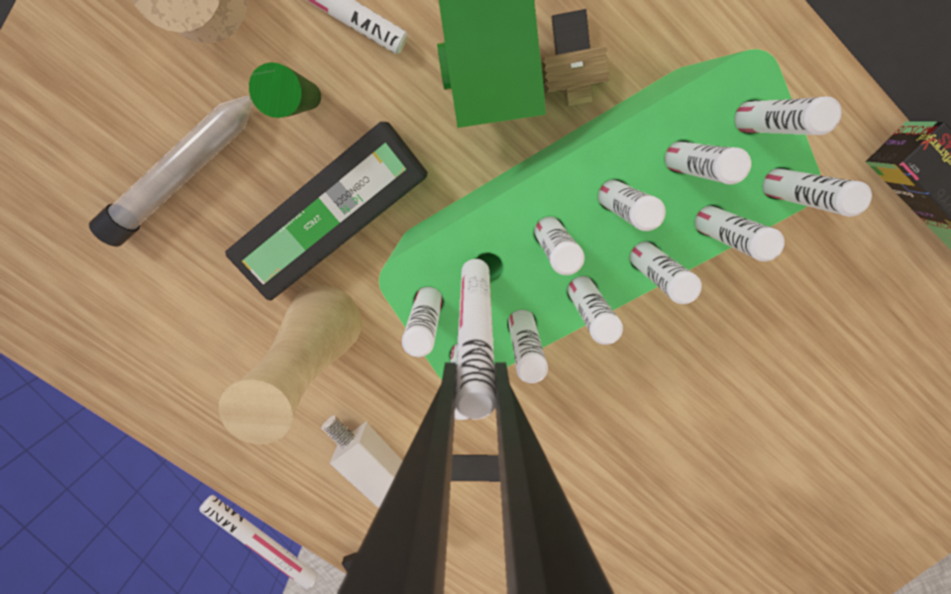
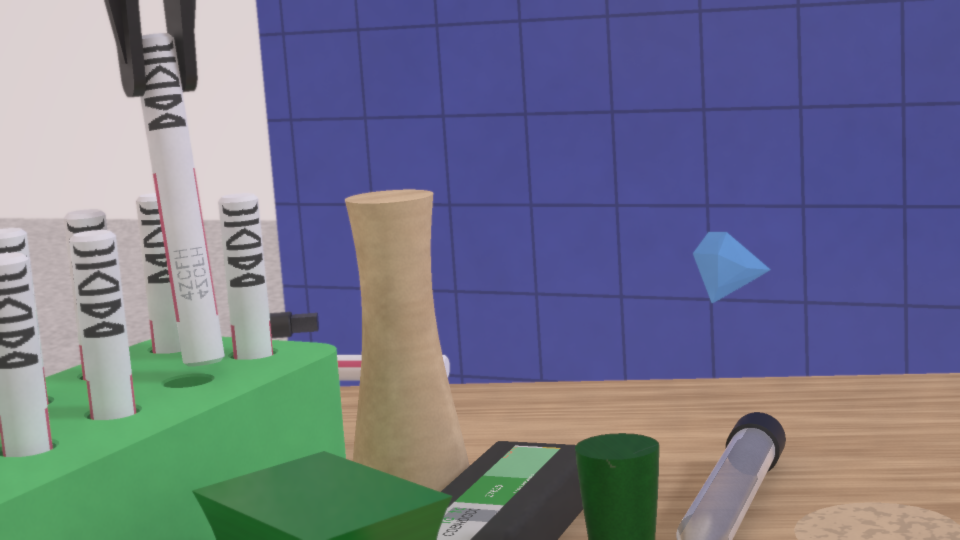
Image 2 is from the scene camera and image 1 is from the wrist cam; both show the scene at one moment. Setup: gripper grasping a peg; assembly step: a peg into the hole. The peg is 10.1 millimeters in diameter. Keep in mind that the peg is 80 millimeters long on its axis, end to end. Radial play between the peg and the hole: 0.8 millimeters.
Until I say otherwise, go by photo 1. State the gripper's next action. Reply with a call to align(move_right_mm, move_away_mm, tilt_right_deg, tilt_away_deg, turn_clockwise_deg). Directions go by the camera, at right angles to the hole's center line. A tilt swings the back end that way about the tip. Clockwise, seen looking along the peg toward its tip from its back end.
align(4.8, 0.1, 0, -9, 0)
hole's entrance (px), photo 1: (487, 267)
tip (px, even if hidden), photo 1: (475, 270)
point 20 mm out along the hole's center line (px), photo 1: (489, 282)
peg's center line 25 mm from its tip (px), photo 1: (475, 301)
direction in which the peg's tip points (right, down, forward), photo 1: [0.00, -0.45, 0.89]
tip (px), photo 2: (204, 363)
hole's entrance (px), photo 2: (187, 380)
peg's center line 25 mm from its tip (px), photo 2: (188, 262)
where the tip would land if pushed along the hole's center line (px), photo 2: (205, 376)
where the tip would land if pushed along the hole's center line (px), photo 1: (475, 268)

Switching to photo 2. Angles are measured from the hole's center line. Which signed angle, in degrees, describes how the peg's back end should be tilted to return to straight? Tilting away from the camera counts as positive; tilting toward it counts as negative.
-8°

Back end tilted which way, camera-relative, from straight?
Away from the camera.

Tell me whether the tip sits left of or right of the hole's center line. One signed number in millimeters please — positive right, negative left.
4

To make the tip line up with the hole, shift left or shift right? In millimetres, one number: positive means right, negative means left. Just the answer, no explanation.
-4
